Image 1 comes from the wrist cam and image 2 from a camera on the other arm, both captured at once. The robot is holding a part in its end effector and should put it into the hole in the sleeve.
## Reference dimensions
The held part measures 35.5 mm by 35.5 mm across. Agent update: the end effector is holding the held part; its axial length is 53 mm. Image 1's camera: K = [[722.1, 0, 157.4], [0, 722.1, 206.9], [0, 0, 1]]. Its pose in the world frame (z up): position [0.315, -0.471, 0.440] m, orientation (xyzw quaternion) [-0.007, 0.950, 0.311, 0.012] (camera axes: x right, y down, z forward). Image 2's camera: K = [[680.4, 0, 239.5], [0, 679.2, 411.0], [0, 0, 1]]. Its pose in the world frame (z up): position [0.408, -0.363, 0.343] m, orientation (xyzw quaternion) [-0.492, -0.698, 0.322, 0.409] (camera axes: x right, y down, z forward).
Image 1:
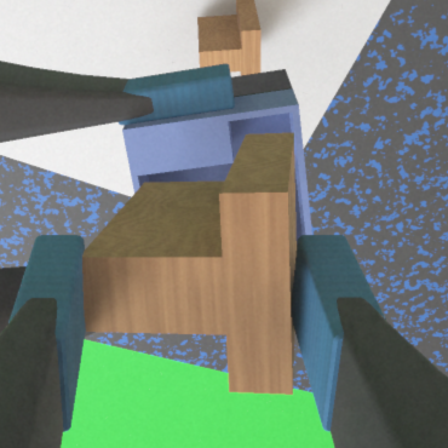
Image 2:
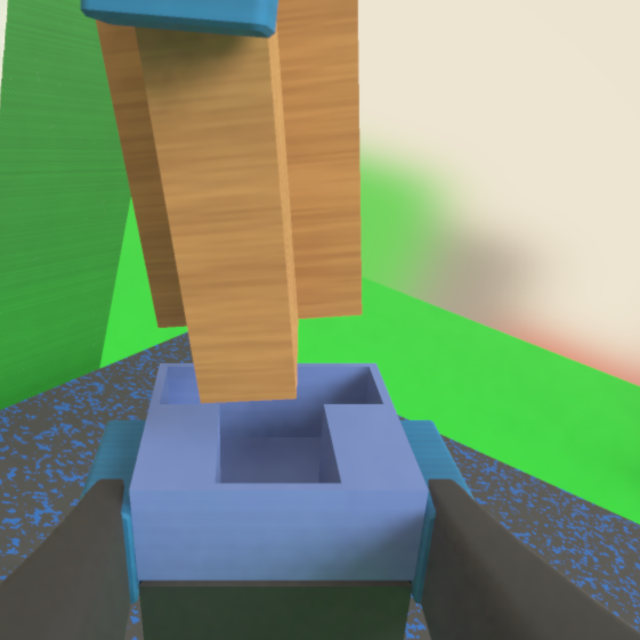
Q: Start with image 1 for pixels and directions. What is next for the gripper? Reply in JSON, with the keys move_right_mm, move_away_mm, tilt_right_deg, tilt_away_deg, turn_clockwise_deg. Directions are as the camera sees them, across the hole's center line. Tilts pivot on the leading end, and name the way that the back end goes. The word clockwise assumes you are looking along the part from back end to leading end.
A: {"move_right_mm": 0.4, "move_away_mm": 3.1, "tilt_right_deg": 6, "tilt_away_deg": 6, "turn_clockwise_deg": -5}
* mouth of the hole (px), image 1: (221, 199)
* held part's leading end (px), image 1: (219, 209)
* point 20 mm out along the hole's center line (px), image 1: (220, 231)
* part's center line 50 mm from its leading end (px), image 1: (185, 289)
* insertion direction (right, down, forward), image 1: [0.09, -0.37, 0.92]
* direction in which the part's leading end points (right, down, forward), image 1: [0.20, -0.27, 0.94]
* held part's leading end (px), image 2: (255, 341)
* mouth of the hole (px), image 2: (272, 416)
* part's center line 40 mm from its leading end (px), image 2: (225, 74)
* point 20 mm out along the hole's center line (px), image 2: (275, 308)
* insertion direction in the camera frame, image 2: [0.00, 0.87, 0.49]
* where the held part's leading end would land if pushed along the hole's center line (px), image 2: (254, 416)
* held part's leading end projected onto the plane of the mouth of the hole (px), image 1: (220, 188)

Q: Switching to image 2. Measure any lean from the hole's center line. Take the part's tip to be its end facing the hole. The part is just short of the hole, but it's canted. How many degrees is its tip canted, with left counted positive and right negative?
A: -6°

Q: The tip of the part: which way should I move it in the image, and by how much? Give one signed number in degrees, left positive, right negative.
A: 6°

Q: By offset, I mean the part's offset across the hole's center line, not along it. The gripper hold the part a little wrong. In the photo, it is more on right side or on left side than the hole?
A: Left side

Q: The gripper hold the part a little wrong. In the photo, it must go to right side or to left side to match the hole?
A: Right side
